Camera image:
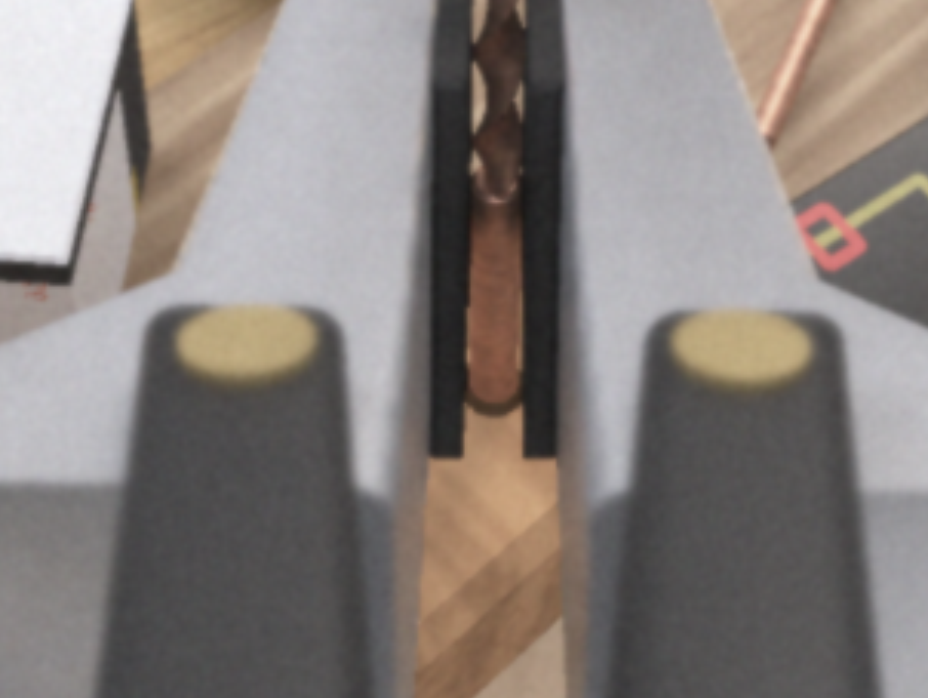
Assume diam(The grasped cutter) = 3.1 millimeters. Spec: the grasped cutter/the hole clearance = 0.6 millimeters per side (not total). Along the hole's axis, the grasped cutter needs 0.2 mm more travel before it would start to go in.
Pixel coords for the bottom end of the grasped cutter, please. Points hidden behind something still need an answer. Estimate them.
[493, 385]
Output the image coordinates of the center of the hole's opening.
[493, 385]
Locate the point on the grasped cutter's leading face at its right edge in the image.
[517, 386]
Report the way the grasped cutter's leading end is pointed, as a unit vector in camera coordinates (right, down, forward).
[-0.02, 0.73, 0.68]
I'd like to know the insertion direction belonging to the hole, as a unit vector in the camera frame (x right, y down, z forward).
[-0.06, 0.71, 0.71]
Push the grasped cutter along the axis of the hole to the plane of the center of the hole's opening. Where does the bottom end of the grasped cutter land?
[493, 387]
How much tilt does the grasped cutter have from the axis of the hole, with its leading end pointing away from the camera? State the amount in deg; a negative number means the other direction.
-2
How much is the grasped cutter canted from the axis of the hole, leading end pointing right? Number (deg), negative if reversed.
2
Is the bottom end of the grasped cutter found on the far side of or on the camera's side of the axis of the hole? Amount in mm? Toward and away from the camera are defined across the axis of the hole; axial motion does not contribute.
0 mm
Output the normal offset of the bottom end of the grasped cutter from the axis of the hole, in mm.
0 mm
